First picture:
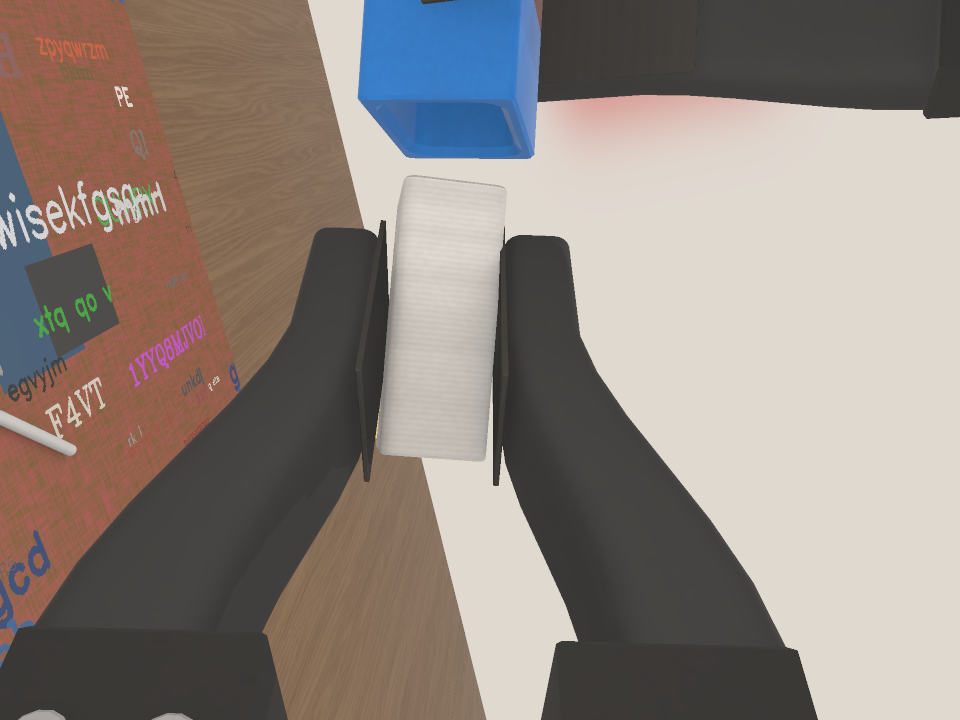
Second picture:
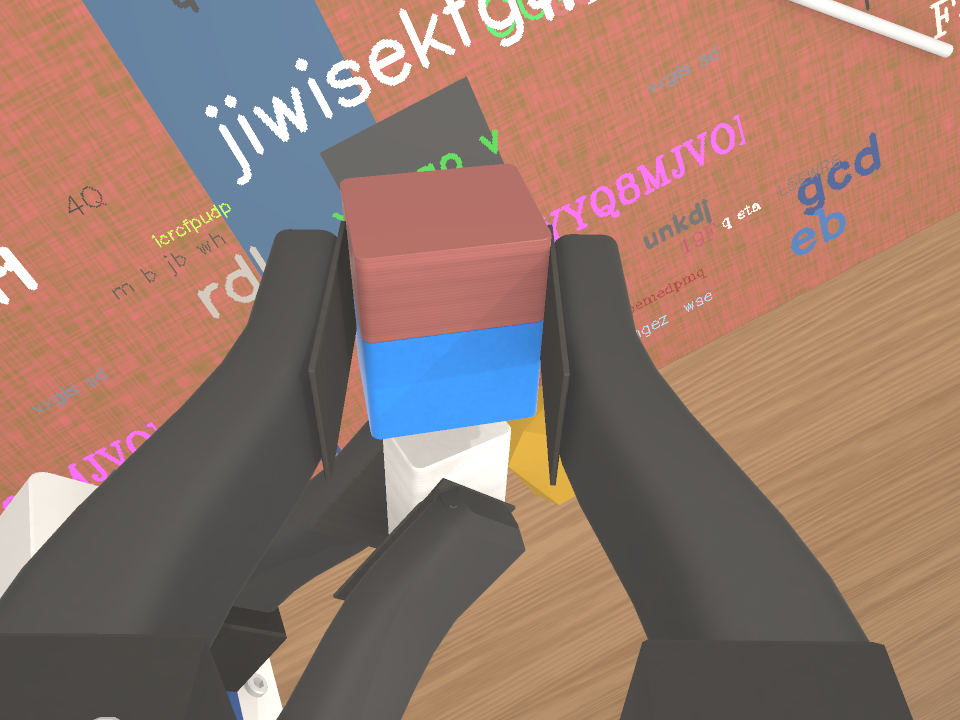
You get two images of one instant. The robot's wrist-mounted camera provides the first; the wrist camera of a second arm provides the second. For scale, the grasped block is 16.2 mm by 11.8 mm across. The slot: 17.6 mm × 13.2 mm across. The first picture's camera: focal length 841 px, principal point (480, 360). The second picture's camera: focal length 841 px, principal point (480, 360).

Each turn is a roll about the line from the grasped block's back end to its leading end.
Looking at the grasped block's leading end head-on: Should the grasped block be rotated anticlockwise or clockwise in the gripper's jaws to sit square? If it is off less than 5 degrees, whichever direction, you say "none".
Clockwise
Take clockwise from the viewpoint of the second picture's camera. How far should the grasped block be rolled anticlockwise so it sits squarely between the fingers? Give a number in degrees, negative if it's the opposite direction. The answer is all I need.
-7
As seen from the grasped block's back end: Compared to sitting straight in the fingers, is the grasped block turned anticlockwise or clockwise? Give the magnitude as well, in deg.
7 degrees clockwise
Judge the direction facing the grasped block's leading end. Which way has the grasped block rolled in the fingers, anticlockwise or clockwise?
Anticlockwise
